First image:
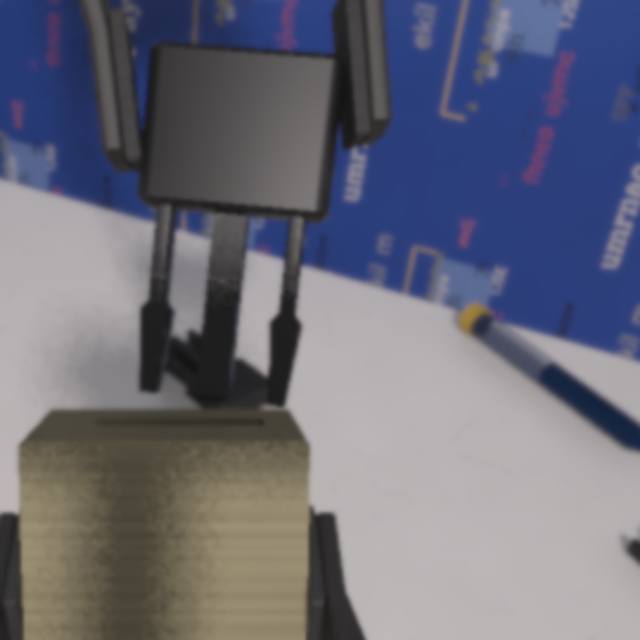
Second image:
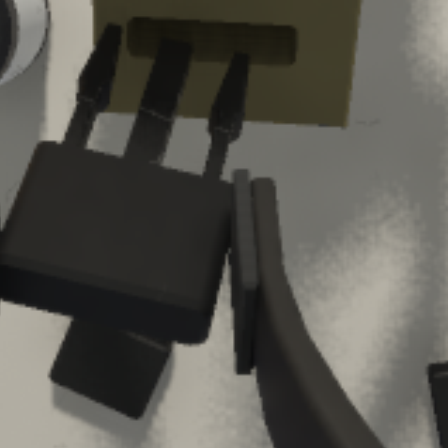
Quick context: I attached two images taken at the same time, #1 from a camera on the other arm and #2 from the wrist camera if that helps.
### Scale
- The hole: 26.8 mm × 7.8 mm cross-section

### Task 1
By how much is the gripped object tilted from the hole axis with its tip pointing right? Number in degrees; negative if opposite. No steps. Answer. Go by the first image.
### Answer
-6
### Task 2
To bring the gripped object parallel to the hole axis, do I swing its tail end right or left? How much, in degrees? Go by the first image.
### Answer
Left, 6°
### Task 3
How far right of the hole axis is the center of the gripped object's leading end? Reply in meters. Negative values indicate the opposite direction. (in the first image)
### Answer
+0.0053
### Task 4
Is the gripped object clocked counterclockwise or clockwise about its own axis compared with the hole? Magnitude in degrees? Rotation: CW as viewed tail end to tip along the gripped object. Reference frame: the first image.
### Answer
Clockwise, 7°
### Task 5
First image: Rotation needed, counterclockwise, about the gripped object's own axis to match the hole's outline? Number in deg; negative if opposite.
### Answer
+7
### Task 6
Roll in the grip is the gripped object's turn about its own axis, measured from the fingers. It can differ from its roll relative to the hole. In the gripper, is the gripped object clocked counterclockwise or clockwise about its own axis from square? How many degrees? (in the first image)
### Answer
Clockwise, 7°
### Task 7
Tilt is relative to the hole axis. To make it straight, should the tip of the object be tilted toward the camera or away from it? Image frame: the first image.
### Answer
The tip should be tilted 4° away from the camera.
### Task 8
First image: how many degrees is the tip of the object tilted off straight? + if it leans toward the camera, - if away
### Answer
+4°
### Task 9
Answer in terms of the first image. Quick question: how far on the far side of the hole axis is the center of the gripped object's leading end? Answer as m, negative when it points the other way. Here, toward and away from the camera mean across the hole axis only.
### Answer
+0.0002
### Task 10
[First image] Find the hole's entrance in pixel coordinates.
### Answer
[179, 421]
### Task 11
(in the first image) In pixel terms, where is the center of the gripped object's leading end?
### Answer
[213, 398]
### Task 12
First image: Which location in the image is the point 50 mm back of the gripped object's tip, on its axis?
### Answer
[247, 67]
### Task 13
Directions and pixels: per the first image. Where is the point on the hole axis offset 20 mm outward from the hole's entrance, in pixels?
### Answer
[178, 292]
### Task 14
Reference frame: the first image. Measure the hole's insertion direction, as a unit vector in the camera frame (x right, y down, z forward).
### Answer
[0.00, 0.98, 0.22]
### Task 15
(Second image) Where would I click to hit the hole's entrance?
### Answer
[211, 41]
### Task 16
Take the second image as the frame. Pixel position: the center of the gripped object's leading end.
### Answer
[176, 53]
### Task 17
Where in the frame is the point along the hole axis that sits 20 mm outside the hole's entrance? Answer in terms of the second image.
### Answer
[202, 119]
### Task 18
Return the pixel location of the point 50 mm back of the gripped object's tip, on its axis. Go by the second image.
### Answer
[101, 293]
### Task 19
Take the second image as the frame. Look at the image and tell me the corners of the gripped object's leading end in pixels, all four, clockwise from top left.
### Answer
[107, 22], [250, 54], [243, 85], [103, 53]
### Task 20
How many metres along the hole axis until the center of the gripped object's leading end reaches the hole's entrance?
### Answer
0.0036 m
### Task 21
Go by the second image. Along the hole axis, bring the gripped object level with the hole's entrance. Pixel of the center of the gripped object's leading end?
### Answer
[178, 40]
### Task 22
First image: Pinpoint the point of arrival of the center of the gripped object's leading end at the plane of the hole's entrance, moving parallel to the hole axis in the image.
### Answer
[212, 421]
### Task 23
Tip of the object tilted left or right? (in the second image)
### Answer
Right
